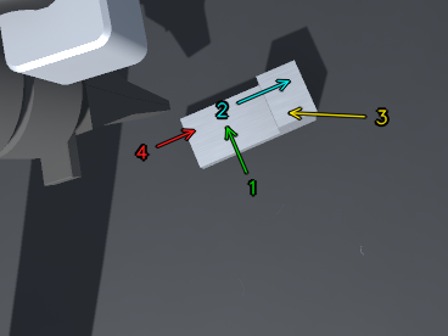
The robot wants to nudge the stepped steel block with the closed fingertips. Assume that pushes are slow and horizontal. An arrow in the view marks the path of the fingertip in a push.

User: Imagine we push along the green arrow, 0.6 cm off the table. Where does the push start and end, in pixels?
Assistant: From (246, 172) to (227, 127)

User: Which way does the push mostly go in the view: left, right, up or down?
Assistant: up

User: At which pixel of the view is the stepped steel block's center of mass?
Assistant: (263, 111)

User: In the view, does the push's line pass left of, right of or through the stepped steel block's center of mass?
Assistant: Left of it

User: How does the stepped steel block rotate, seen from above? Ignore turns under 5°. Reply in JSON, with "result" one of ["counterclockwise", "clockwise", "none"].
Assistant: {"result": "clockwise"}
